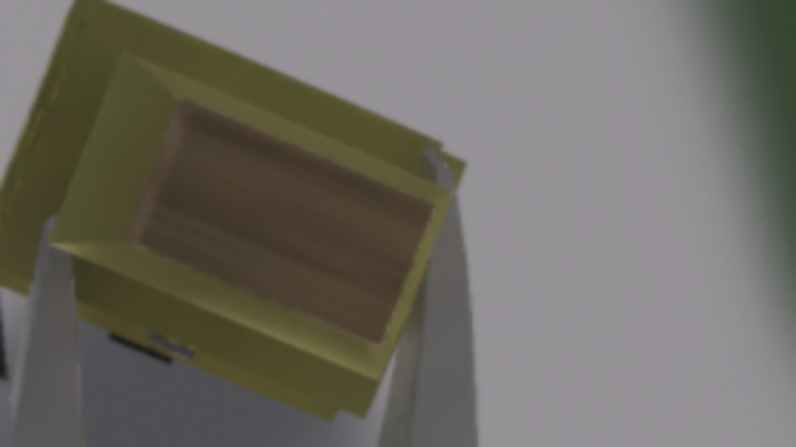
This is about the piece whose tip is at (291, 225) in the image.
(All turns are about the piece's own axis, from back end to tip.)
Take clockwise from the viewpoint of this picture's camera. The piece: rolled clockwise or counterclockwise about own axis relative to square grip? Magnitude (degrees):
Clockwise, 31 deg

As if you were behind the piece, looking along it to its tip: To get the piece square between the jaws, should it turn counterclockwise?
No
